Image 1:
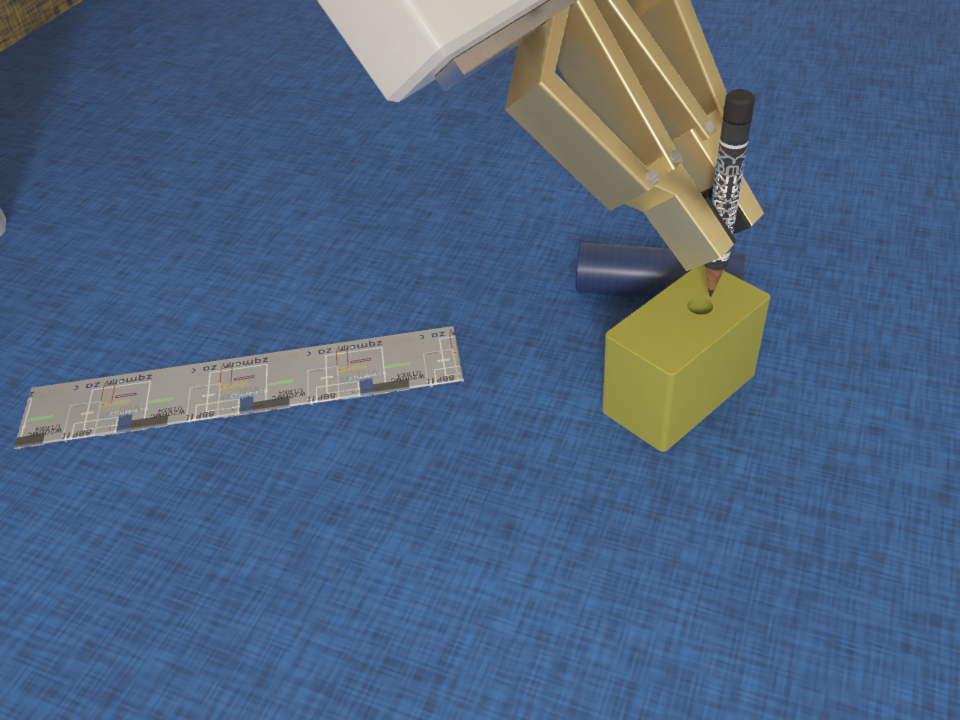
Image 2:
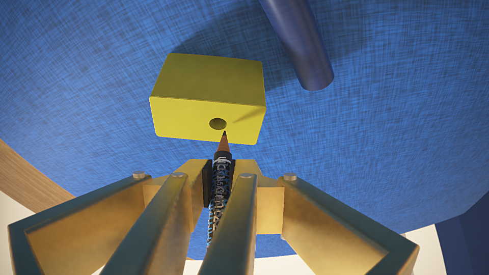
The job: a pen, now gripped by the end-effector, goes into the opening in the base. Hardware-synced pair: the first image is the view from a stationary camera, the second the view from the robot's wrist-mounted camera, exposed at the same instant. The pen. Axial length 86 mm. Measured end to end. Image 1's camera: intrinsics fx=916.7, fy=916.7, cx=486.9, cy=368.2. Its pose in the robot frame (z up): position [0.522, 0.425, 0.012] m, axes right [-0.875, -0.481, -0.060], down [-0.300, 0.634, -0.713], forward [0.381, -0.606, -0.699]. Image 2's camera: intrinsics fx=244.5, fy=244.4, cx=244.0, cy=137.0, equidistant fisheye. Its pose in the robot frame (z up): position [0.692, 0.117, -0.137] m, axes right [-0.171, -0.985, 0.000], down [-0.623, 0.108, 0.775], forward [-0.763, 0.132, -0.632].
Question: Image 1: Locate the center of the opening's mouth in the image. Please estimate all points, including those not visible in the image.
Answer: (700, 306)

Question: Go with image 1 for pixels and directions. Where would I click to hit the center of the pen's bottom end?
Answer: (710, 296)

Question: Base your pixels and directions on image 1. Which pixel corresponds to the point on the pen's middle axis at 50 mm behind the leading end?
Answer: (726, 188)

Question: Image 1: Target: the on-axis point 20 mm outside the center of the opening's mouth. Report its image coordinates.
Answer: (705, 266)

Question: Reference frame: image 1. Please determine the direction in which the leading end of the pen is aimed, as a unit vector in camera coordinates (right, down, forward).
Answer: [0.06, 0.71, 0.70]

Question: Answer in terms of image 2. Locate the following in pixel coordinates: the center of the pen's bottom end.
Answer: (224, 131)

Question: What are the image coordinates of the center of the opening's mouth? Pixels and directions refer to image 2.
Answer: (218, 124)

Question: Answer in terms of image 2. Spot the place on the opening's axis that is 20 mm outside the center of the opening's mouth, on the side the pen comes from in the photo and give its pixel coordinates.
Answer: (215, 152)

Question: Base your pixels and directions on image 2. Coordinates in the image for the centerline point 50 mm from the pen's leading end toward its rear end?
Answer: (219, 216)

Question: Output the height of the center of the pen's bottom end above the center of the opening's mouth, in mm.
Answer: 3.5 mm

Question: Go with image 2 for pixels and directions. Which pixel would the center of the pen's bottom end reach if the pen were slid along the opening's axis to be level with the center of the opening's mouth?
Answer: (225, 126)

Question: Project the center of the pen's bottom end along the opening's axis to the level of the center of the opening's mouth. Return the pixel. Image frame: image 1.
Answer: (709, 302)

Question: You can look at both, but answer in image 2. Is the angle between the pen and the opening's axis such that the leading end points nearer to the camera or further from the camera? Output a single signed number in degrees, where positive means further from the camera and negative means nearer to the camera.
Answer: 0

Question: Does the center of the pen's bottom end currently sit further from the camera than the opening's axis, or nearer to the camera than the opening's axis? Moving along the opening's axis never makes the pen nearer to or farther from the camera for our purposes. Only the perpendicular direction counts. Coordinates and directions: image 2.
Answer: further

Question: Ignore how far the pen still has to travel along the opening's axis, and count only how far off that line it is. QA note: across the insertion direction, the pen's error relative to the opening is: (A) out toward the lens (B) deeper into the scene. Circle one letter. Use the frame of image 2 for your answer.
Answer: B
